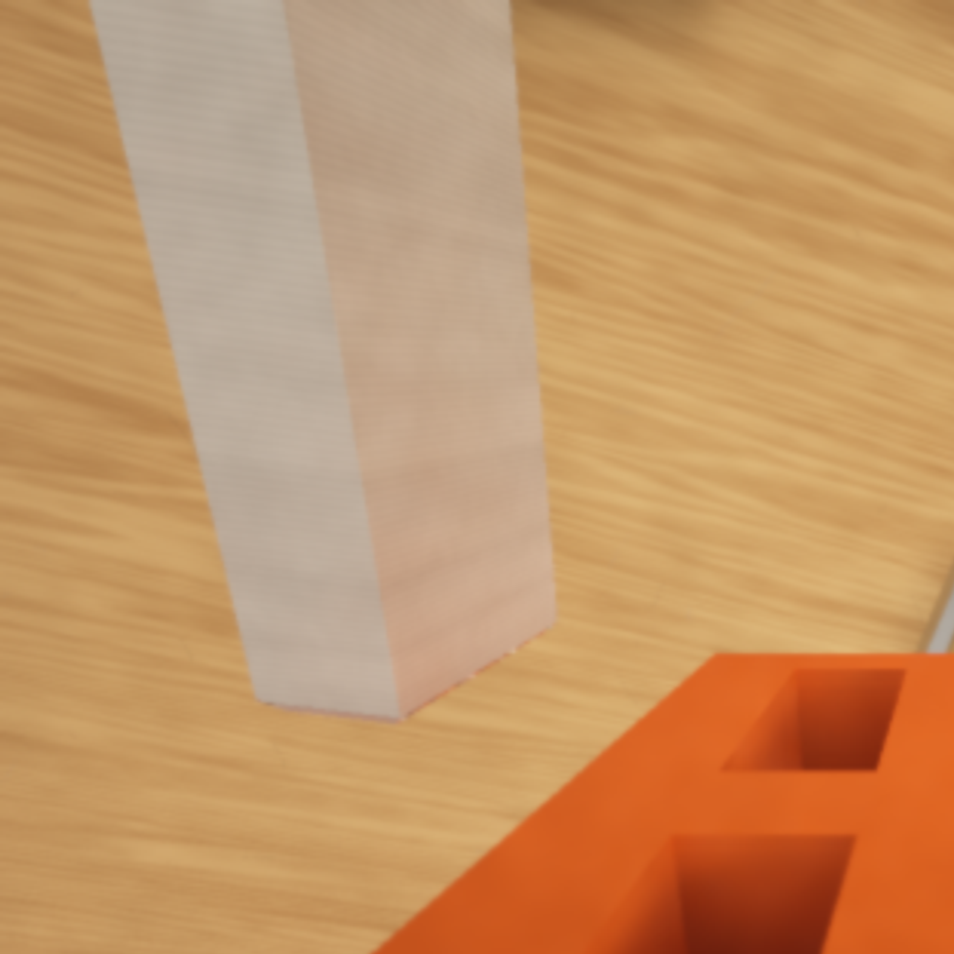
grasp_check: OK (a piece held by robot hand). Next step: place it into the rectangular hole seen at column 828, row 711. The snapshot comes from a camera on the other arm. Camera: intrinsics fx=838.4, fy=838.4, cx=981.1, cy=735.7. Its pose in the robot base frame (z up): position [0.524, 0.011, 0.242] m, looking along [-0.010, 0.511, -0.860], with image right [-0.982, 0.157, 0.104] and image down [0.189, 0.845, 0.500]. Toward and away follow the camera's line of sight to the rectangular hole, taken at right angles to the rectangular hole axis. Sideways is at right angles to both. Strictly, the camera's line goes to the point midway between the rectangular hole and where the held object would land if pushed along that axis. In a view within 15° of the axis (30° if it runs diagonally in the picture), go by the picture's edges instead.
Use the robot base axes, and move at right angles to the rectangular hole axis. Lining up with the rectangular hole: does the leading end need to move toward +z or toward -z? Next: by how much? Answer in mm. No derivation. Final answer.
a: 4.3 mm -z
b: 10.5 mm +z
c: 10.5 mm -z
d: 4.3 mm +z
d
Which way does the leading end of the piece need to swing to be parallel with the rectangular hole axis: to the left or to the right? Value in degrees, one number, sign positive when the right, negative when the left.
5.5
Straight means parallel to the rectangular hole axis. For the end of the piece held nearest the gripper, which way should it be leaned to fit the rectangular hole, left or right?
left
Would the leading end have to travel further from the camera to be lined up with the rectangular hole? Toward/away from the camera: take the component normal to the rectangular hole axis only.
no
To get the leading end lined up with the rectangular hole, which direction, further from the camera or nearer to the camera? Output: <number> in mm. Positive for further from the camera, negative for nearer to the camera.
-10.2
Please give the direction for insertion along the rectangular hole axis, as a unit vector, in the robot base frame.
[0.17, 0.97, 0.17]
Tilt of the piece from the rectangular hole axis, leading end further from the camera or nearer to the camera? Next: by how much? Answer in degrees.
further, 6.3°
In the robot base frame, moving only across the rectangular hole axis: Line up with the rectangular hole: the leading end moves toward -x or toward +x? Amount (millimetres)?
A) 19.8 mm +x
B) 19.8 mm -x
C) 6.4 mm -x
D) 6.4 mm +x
B
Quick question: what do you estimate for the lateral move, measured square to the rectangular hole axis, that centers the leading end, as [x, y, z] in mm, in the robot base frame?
[-19.8, 2.8, 4.3]
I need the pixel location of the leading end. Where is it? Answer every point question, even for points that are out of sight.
(432, 667)
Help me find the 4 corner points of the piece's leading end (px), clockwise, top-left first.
(286, 711), (459, 624), (541, 634), (396, 724)
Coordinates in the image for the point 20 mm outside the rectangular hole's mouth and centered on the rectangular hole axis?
(797, 243)
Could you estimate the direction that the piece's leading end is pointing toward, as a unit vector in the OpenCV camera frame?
[-0.13, 0.90, 0.41]
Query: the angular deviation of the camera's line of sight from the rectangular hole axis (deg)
71.4°
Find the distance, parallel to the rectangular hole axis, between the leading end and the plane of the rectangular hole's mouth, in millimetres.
1.6 mm
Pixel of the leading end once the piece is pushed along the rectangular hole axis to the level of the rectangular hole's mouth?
(439, 697)
